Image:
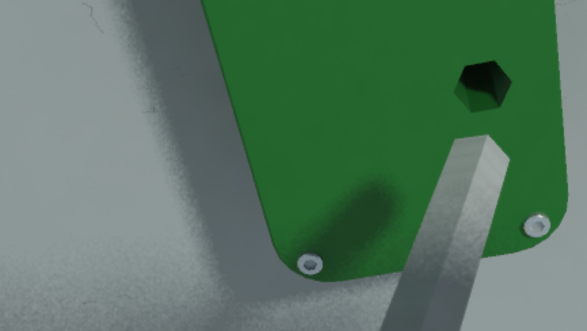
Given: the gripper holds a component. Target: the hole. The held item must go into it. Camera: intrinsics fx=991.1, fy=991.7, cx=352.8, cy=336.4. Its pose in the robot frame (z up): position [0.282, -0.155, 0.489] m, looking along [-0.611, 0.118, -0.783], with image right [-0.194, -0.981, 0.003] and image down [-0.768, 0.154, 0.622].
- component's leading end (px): (476, 163)
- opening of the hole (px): (482, 87)
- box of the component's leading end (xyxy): [446, 135, 508, 190]
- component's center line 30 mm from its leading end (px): (431, 296)
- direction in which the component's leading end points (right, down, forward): [0.25, -0.60, 0.76]
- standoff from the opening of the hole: 24.4 mm
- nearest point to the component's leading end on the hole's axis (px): (502, 168)
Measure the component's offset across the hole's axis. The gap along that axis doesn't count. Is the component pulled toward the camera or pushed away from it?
pulled
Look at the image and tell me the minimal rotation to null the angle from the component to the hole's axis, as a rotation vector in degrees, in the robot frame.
[15, -3, 0]
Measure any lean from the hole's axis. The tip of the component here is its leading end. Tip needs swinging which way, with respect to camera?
Toward the camera.
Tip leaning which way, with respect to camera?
Away from the camera.
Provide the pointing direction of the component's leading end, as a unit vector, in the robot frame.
[-0.06, -0.25, -0.97]
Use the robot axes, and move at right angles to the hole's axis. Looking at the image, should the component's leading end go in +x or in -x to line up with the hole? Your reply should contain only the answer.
-x
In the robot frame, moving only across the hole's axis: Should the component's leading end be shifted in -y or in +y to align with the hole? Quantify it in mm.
-y, 3.2 mm
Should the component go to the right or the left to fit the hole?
It should go to the right.
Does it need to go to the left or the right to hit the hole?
right
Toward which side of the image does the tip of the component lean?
Right
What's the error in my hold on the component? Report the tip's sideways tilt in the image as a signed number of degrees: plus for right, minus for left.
14°
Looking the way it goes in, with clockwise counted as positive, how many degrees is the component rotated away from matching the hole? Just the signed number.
-4
